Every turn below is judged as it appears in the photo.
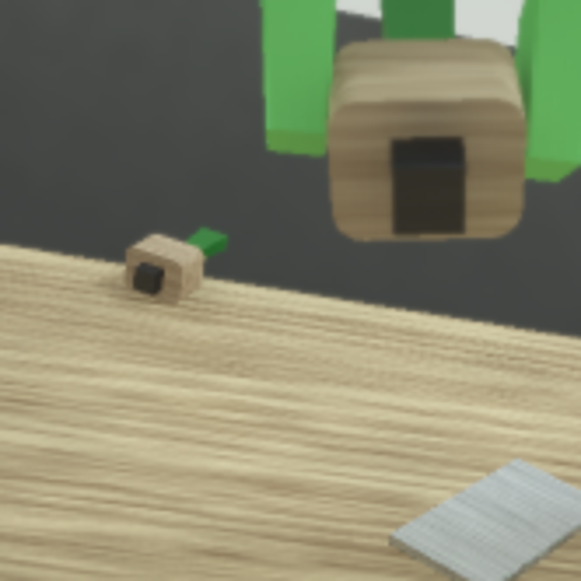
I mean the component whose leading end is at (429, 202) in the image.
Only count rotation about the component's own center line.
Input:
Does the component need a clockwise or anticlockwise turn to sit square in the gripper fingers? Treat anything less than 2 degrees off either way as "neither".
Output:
clockwise

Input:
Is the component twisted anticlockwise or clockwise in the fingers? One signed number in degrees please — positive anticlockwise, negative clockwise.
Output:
8.4
